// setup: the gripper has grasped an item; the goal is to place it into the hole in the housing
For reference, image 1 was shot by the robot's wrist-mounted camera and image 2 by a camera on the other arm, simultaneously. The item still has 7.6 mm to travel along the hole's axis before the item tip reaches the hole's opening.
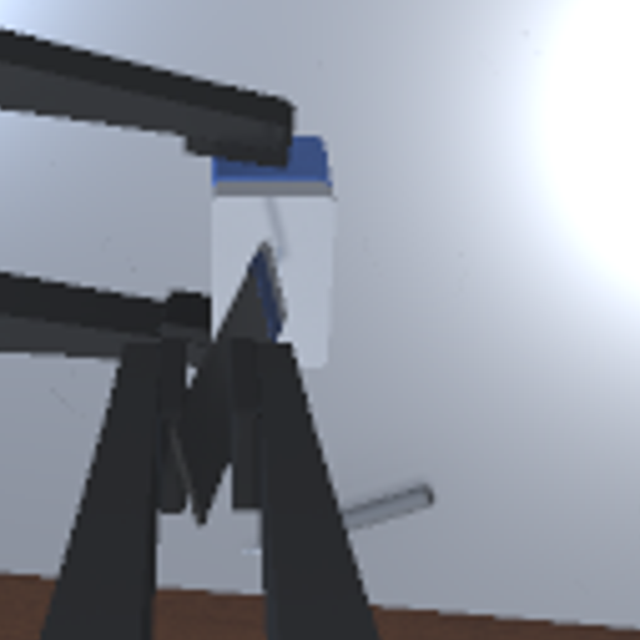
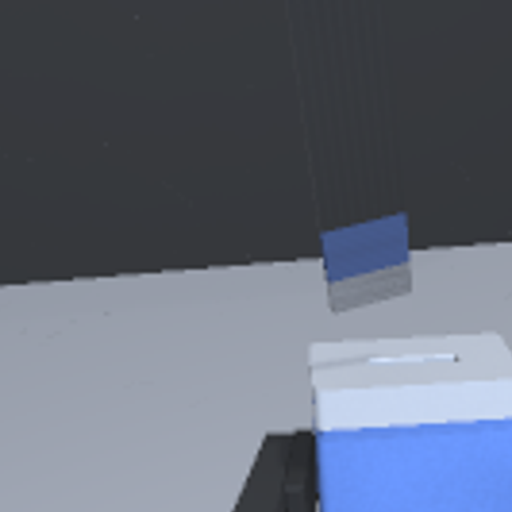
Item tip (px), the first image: (274, 278)
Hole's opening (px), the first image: (270, 285)
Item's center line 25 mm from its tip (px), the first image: (237, 361)
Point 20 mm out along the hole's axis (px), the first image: (274, 361)
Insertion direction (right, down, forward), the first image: [0.02, -0.51, 0.86]
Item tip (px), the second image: (371, 301)
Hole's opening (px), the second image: (412, 360)
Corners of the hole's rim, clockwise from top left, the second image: (367, 359), (454, 354), (457, 360), (369, 365)
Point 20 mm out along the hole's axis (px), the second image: (410, 193)
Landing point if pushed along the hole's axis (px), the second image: (373, 361)
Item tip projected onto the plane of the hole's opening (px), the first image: (272, 252)
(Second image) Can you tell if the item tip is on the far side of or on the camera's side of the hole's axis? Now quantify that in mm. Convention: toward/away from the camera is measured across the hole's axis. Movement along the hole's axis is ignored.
0.4 mm to the camera's side
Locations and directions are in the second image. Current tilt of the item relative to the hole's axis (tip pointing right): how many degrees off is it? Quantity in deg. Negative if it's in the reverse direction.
4
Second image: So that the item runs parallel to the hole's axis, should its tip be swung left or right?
Left
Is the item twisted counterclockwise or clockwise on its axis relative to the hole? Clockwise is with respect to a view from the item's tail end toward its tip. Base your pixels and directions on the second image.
Counterclockwise
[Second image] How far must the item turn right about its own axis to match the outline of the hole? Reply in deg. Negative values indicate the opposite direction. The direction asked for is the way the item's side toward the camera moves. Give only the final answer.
-15
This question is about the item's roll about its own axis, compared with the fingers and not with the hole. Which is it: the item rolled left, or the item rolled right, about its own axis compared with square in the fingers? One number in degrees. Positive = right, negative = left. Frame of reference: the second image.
15
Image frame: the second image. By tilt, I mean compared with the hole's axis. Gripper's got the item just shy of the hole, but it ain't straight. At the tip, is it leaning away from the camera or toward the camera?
Away
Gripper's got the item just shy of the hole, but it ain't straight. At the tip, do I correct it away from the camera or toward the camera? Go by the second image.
Toward
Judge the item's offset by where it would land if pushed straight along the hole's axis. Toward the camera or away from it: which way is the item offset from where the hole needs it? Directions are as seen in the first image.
Toward
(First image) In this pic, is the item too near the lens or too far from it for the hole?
Too near
